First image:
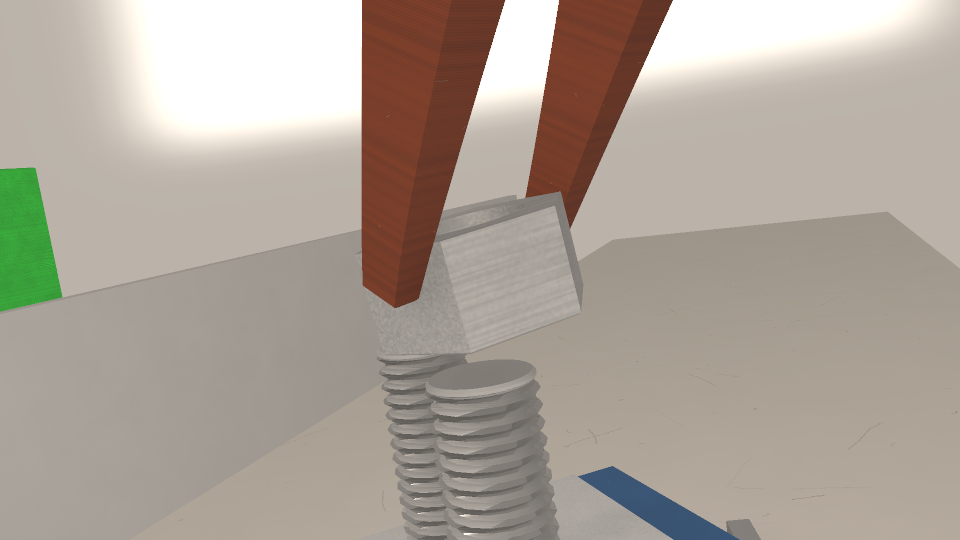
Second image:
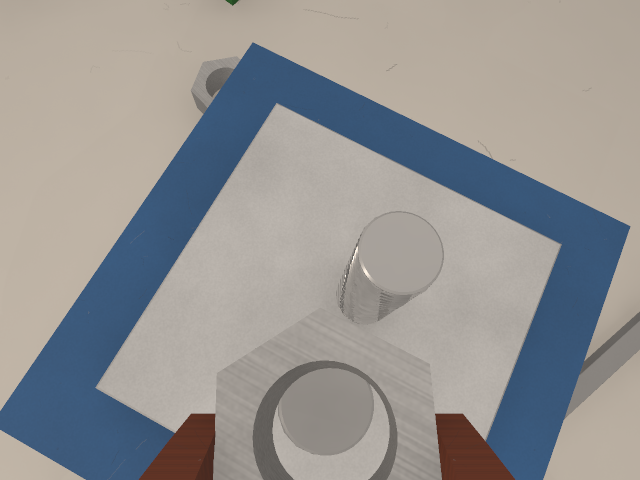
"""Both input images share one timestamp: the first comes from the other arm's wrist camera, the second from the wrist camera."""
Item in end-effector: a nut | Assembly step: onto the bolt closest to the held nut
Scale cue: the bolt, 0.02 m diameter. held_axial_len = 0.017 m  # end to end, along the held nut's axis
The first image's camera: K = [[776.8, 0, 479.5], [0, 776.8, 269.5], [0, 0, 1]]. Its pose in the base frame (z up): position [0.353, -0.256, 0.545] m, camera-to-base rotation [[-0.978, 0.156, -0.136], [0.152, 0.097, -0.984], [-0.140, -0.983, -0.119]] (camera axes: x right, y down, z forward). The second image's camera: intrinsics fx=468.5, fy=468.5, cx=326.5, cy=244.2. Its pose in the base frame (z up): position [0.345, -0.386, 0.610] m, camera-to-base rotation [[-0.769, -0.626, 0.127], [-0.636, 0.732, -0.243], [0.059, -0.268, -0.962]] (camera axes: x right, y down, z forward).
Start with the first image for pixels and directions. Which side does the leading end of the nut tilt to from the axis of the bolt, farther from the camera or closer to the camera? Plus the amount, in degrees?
Farther, 3.0°
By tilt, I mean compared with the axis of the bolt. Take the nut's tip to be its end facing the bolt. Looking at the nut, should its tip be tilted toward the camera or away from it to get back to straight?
toward
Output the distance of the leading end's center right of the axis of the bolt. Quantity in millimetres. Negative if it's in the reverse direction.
+2.7
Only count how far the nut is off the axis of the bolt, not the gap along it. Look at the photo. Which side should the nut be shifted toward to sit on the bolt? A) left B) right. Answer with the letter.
A
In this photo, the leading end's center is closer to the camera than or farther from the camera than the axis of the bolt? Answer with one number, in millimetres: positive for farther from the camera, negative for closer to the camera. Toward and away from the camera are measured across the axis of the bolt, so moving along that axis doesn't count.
-2.4
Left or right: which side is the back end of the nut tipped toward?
Left
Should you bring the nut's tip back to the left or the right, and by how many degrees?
The left, 6.8°
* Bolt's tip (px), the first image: (480, 373)
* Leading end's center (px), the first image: (488, 319)
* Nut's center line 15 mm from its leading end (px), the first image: (465, 233)
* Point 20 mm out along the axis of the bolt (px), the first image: (463, 258)
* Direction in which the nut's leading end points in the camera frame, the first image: [0.26, 0.95, 0.17]
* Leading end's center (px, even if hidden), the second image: (330, 428)
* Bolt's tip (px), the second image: (326, 404)
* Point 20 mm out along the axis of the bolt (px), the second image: (334, 411)
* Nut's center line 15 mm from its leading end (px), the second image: (325, 434)
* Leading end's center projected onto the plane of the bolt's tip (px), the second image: (327, 423)
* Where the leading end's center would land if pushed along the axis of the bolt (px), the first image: (496, 374)
